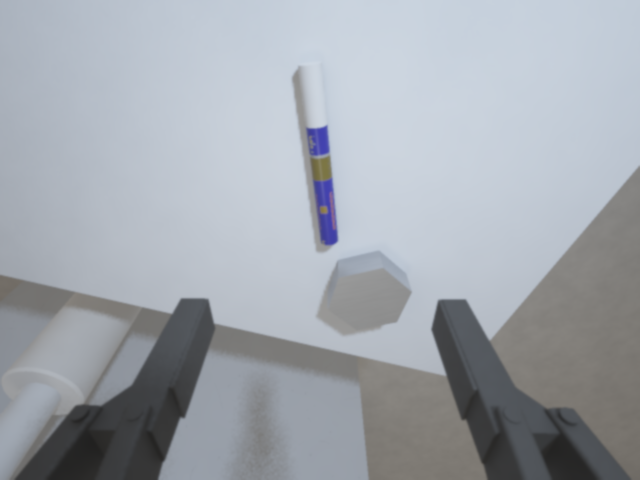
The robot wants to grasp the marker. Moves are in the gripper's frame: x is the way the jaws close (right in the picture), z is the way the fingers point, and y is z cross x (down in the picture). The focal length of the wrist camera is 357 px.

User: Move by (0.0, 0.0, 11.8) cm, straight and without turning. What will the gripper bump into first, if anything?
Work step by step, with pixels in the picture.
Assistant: Path of the gripper's tip: (322, 314) to (323, 189)
Height above the table: 16.5 cm to 4.7 cm
Nothing is in the way.
Answer: Nothing

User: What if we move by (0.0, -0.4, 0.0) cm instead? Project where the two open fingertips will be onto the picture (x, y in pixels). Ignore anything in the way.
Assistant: (211, 306) and (436, 307)

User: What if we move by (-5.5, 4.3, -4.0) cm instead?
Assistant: (57, 471) and (293, 473)
